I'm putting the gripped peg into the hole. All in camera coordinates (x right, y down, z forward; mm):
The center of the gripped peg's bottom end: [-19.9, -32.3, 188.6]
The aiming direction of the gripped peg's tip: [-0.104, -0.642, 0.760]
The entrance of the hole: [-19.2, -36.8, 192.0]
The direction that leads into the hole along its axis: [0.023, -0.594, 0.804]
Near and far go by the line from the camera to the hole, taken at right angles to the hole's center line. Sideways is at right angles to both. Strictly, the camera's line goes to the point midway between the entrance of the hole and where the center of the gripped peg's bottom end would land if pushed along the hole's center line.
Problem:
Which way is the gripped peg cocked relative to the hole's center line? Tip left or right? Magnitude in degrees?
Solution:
8 degrees left
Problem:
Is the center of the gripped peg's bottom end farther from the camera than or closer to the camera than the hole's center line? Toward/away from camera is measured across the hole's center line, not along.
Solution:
Farther
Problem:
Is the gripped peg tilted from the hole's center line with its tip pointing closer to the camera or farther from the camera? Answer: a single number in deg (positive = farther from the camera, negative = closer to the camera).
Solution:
-2
